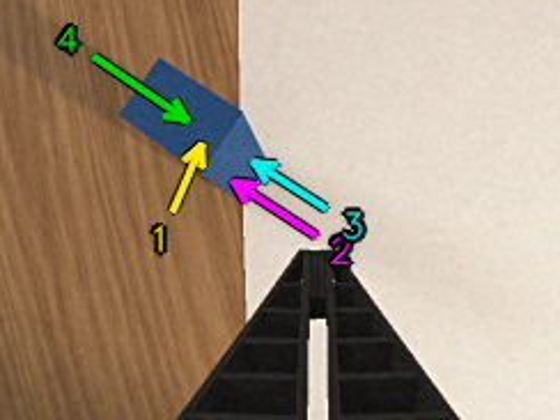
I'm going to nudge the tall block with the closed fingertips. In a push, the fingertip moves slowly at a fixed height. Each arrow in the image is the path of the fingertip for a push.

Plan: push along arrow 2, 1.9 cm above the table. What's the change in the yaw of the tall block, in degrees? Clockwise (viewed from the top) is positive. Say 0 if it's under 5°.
12
